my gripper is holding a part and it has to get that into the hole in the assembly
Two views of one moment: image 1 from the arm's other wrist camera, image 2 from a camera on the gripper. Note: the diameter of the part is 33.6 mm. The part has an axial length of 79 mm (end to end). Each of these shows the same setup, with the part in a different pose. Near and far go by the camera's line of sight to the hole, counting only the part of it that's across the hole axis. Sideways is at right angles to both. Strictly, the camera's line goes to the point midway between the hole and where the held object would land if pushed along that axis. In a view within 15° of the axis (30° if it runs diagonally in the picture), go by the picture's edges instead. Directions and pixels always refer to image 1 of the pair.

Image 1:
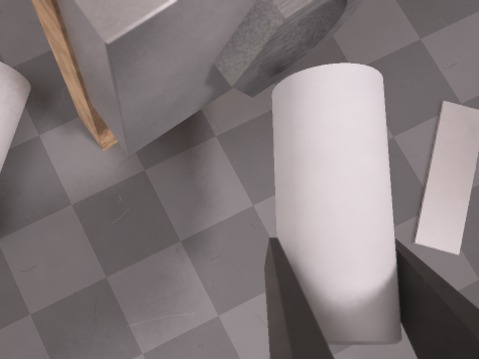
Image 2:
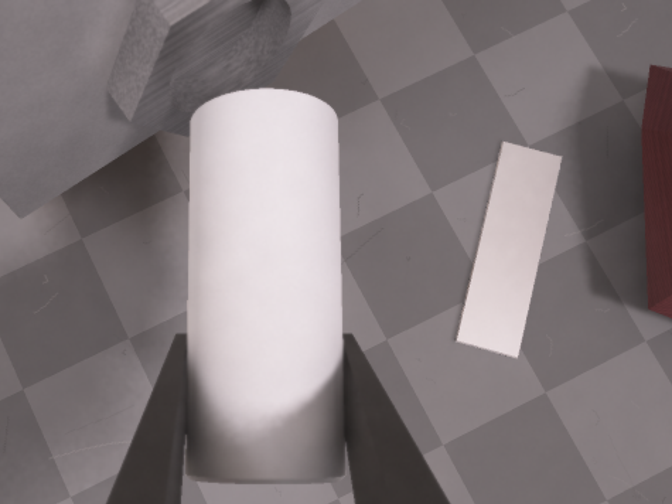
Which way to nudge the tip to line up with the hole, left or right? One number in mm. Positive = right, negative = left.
3.2

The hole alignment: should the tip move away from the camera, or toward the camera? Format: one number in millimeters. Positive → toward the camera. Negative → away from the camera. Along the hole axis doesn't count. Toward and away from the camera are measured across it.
0.0

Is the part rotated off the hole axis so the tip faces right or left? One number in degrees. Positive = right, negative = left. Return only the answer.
29.6

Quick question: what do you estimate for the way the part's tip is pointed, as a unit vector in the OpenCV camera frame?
[0.00, -0.99, 0.15]

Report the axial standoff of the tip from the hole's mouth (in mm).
17.4 mm

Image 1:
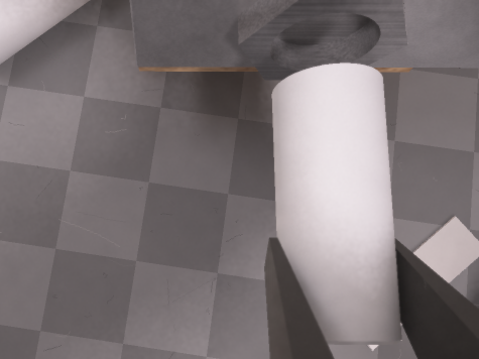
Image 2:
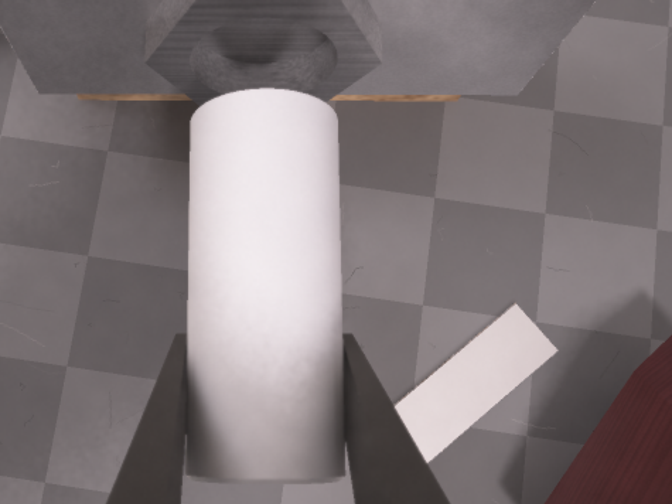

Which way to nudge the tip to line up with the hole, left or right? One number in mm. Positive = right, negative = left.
0.0

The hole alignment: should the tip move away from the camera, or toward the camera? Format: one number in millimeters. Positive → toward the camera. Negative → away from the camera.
-0.1

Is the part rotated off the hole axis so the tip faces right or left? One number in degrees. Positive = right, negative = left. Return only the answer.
0.0

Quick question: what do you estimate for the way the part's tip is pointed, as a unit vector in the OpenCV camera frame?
[0.00, -0.99, 0.15]

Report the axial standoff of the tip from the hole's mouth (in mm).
15.6 mm

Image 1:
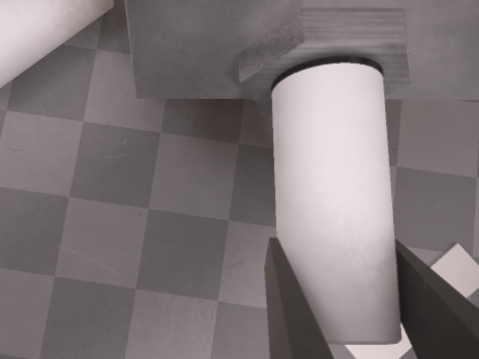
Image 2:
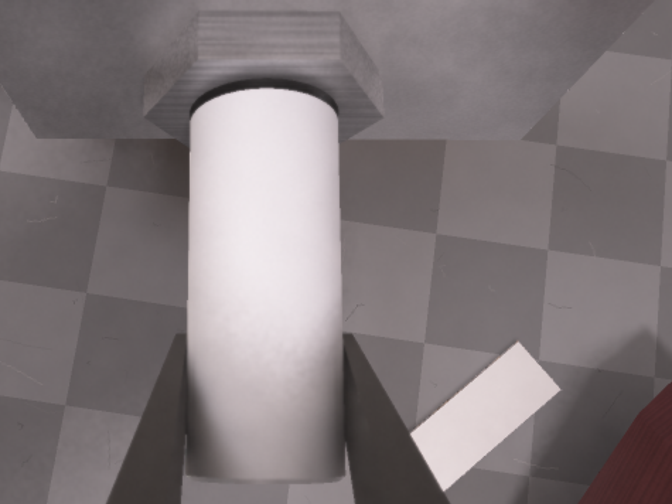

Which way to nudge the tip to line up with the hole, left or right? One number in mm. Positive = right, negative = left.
0.0

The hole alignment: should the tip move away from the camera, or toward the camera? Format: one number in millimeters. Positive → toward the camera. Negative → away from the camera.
0.0

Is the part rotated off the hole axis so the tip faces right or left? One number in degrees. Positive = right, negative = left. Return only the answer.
0.0

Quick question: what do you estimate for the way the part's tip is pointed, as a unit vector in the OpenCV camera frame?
[0.00, -0.99, 0.15]

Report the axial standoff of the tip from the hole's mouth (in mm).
2.2 mm
